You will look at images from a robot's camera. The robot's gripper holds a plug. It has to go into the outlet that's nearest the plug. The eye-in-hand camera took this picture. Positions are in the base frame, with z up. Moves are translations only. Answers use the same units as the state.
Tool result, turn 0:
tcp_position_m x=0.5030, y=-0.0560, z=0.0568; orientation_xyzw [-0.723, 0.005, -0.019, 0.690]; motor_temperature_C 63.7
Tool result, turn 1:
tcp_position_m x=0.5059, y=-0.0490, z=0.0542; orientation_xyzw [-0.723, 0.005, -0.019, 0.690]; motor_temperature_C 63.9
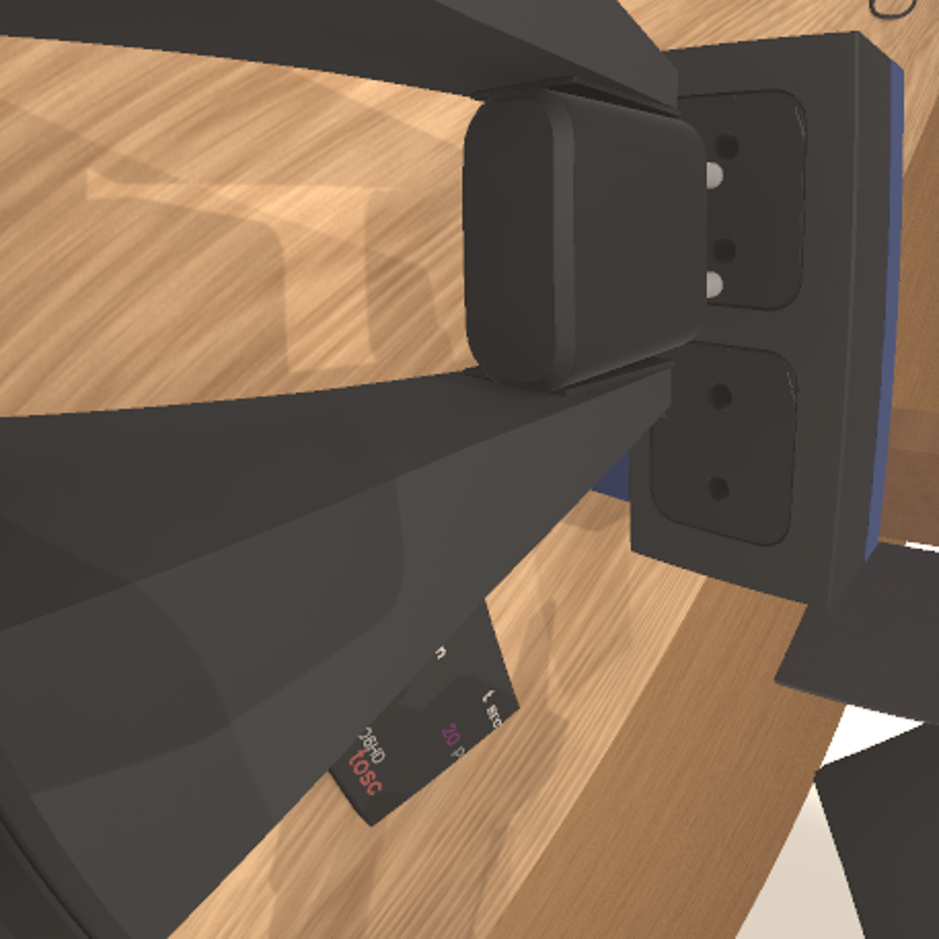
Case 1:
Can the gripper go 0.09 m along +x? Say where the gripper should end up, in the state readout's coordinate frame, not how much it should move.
x=0.5959, y=-0.0490, z=0.0542
